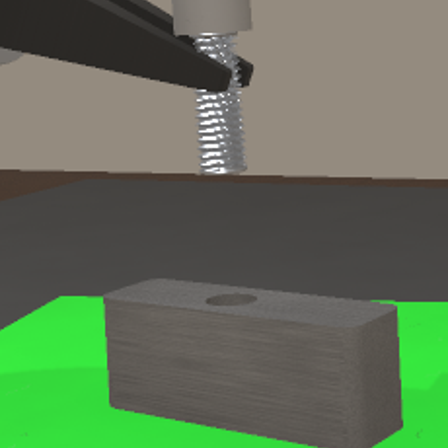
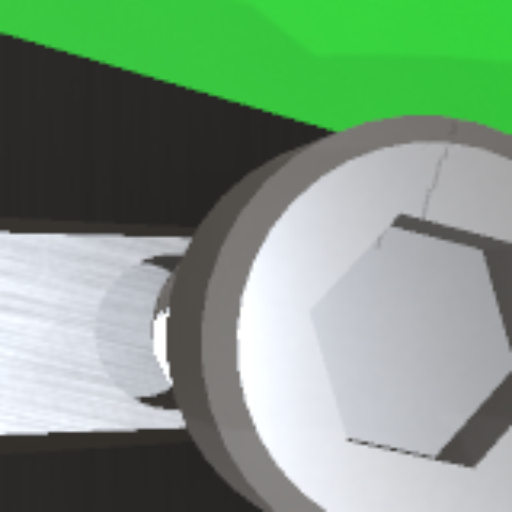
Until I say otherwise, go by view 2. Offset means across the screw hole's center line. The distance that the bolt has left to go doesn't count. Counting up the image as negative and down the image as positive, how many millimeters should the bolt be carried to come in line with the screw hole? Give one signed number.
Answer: +0.6 mm

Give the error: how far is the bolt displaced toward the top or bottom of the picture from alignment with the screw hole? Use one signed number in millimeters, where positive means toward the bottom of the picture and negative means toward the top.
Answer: -0.6 mm

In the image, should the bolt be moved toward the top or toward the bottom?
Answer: Bottom
